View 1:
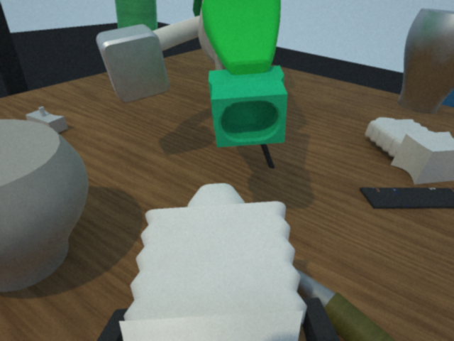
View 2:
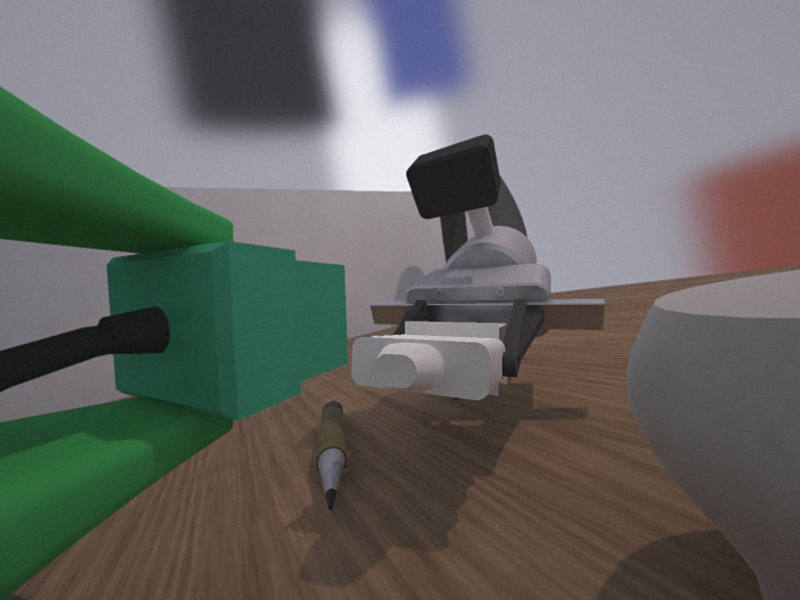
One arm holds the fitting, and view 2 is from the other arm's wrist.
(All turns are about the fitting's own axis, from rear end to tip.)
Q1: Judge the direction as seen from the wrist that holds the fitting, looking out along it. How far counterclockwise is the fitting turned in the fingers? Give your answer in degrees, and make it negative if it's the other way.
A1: 0
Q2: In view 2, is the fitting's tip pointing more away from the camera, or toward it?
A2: Toward
